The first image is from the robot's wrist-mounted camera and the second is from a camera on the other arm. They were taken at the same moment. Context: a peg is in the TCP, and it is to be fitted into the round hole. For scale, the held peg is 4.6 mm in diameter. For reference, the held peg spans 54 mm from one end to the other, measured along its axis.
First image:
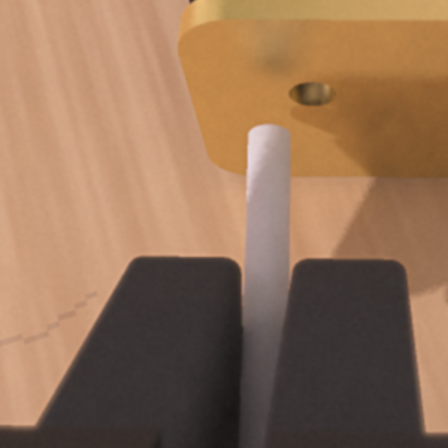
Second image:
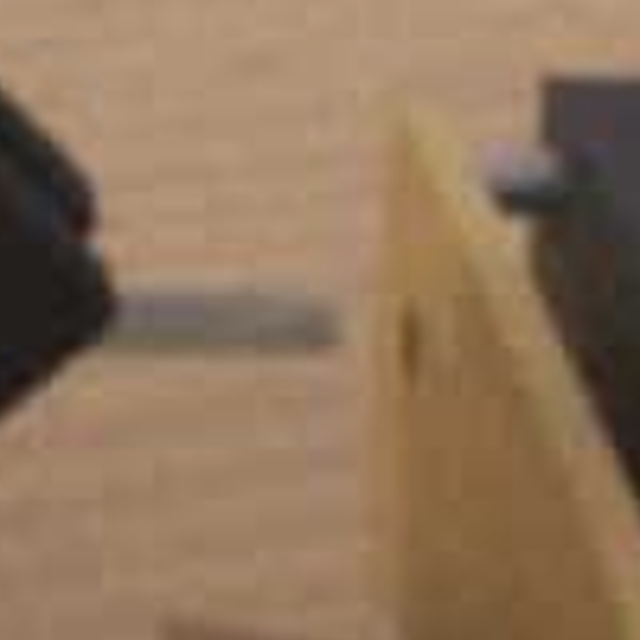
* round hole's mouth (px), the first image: [312, 94]
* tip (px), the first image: [269, 135]
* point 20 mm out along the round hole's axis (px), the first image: [308, 263]
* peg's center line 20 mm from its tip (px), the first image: [266, 310]
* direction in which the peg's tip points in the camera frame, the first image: [-0.02, -0.89, 0.46]
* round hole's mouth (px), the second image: [410, 342]
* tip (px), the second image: [333, 324]
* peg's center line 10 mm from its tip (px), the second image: [195, 322]
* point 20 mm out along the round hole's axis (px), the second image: [128, 340]
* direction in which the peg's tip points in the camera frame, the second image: [0.99, 0.02, 0.11]
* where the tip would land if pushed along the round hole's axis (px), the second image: [399, 324]
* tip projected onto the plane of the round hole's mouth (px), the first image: [271, 97]
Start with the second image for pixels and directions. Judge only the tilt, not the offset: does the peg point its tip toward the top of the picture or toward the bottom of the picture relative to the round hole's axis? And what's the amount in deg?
0 degrees
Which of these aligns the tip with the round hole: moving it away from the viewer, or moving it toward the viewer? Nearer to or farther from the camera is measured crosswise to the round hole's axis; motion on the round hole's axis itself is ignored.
toward
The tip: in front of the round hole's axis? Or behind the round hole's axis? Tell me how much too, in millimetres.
4 mm behind
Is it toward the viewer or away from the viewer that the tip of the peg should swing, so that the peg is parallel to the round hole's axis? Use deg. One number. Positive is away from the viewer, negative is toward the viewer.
-2
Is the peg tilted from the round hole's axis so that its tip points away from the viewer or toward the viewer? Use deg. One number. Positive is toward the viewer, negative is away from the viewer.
-2
